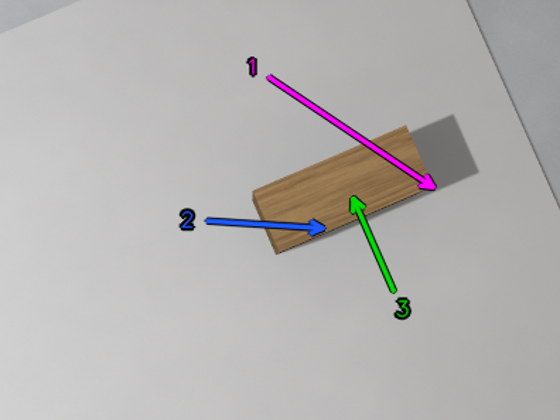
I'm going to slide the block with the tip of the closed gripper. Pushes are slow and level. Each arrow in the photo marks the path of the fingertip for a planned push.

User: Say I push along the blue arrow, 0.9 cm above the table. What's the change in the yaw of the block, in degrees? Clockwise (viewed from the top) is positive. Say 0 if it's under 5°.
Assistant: -15
